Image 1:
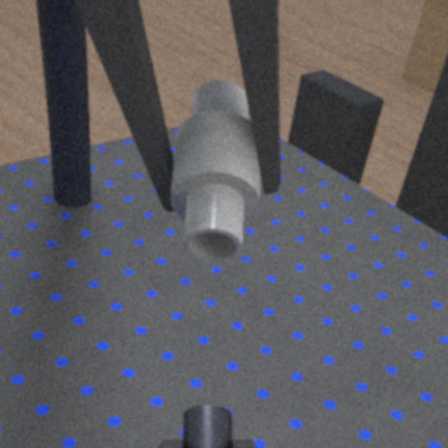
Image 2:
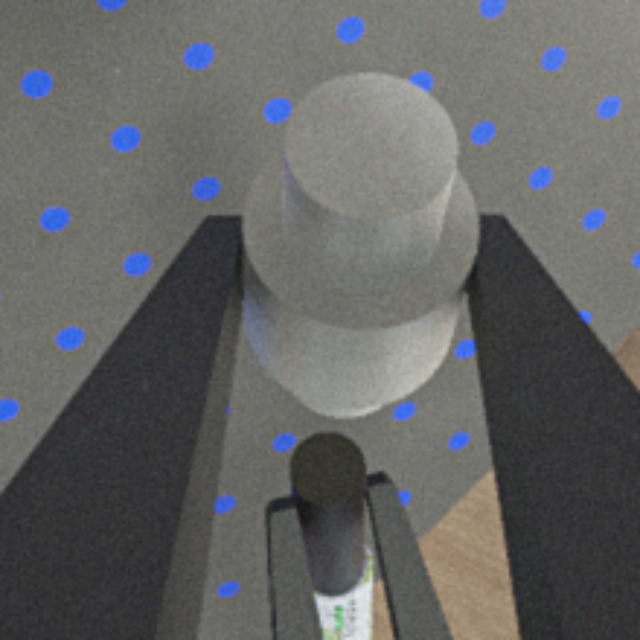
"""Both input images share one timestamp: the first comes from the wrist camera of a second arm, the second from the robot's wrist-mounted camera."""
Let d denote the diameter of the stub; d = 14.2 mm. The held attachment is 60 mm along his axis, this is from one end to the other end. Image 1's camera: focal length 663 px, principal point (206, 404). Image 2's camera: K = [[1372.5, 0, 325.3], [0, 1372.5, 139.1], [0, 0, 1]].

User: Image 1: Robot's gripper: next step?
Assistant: Swing the held attachment's rear end 3° left and 4° away from the camera, pivoting on its leading end. Move the held attachment 2 mm left and 6 mm away from the camera. Then push it straight on.
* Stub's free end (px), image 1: (207, 415)
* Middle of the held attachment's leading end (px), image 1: (212, 246)
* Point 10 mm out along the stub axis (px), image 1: (207, 384)
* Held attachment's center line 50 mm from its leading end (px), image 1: (219, 124)
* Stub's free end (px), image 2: (327, 467)
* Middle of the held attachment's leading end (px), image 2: (342, 358)
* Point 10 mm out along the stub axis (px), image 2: (326, 446)
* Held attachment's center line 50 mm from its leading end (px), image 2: (365, 187)
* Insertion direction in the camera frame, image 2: [0.02, 0.58, 0.82]
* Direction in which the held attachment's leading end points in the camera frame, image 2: [-0.04, 0.54, 0.84]
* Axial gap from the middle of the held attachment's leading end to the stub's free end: 56 mm
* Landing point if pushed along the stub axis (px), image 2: (345, 496)
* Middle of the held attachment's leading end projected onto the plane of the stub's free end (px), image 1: (213, 406)

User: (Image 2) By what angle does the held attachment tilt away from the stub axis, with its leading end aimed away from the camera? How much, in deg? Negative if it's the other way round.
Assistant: +3
